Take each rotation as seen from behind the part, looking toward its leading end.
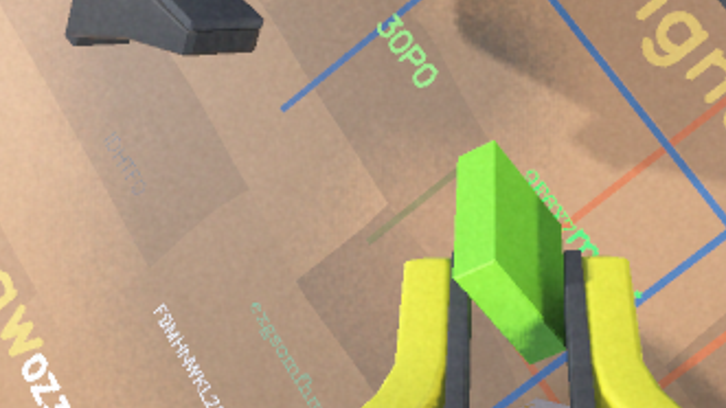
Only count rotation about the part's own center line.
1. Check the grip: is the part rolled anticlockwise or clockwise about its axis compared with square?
Anticlockwise
